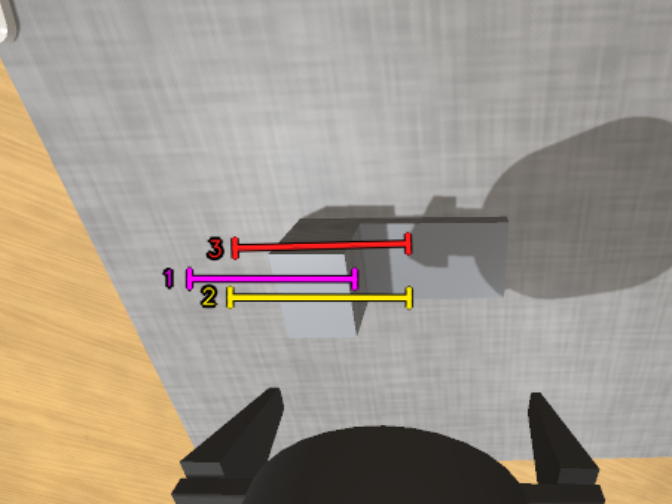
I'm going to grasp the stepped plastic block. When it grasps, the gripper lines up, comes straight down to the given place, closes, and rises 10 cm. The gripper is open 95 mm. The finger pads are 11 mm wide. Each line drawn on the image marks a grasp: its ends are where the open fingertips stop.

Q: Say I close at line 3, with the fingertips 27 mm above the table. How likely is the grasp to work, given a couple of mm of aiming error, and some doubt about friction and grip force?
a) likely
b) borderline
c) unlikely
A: a
